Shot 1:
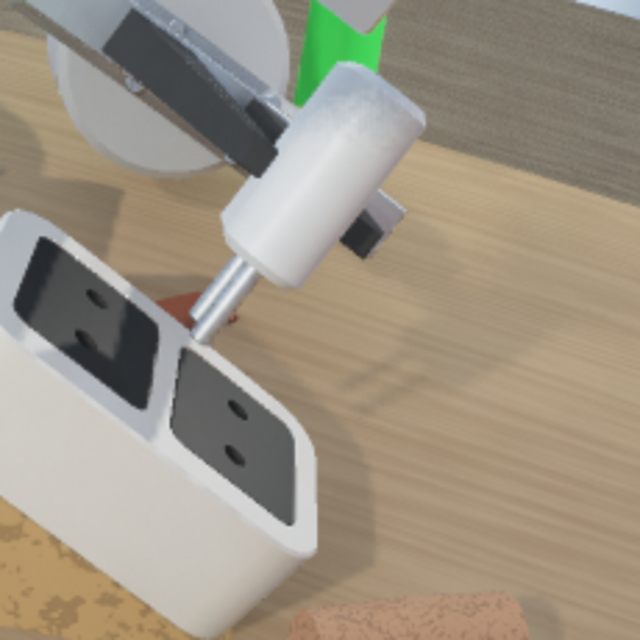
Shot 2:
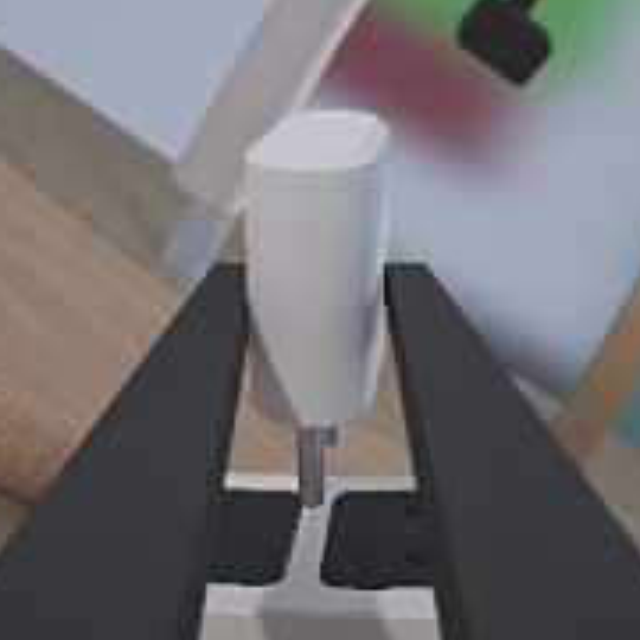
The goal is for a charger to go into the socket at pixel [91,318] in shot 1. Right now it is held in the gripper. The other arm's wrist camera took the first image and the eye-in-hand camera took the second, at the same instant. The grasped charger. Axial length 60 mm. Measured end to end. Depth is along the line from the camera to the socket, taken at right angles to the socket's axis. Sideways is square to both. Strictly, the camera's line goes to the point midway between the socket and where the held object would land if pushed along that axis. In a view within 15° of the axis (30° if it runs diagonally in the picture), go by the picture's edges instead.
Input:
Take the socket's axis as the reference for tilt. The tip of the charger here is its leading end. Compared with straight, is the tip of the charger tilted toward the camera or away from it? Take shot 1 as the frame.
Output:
The tip is tilted 12° toward the camera.

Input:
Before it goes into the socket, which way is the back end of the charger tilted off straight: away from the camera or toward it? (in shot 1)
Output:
The back end is tilted 12° away from the camera.

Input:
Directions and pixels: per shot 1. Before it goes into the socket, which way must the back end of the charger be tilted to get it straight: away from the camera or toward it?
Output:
The back end must be tilted 12° toward the camera.

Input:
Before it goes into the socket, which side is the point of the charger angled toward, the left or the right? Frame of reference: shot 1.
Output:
It's angled toward the right.

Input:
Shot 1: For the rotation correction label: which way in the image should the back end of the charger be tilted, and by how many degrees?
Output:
Right, 5°

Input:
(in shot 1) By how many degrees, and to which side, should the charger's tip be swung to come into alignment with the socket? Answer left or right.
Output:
5 degrees, left

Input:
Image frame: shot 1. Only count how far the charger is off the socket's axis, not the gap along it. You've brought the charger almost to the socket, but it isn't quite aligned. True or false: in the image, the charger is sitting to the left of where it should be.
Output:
False

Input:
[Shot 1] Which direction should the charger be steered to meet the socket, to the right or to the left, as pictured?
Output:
It should be steered to the left.

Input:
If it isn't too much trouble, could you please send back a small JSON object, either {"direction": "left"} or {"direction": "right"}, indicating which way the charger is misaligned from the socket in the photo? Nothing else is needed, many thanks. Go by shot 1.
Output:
{"direction": "right"}
